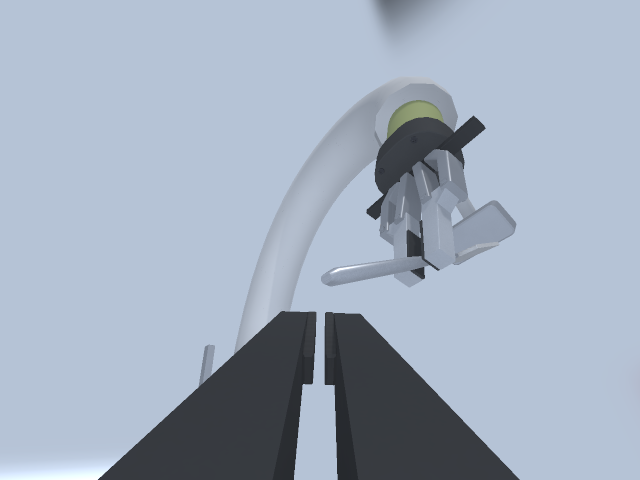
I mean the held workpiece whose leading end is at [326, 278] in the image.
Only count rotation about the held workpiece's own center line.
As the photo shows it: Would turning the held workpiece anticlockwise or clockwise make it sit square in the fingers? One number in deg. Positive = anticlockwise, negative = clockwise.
6

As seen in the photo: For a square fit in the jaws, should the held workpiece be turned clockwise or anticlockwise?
Anticlockwise
